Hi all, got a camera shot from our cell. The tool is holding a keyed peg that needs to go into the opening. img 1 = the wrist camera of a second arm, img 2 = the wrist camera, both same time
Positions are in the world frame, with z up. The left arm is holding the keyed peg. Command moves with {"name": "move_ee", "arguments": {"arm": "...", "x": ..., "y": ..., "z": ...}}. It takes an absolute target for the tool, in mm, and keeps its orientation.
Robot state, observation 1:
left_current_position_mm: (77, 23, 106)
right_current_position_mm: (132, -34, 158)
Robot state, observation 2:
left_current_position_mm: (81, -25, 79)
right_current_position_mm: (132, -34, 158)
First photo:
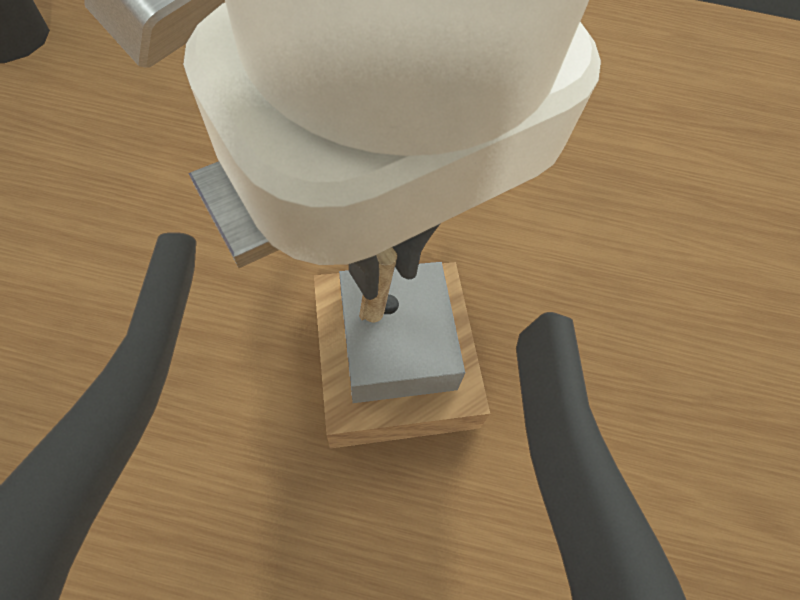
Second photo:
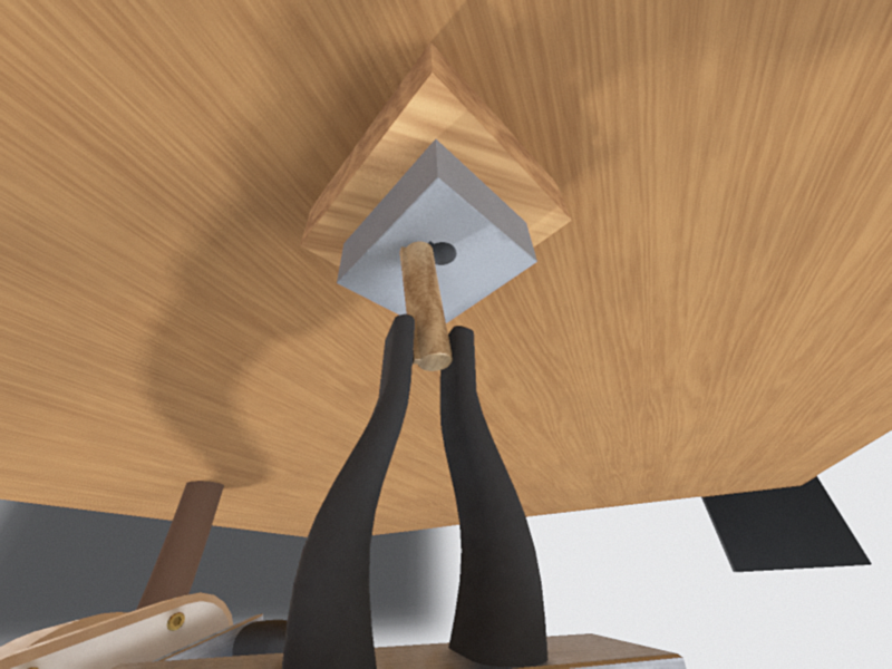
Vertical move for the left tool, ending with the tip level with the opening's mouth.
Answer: {"name": "move_ee", "arguments": {"arm": "left", "x": 81, "y": -25, "z": 78}}

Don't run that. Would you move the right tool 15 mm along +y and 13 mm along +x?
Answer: {"name": "move_ee", "arguments": {"arm": "right", "x": 145, "y": -19, "z": 158}}
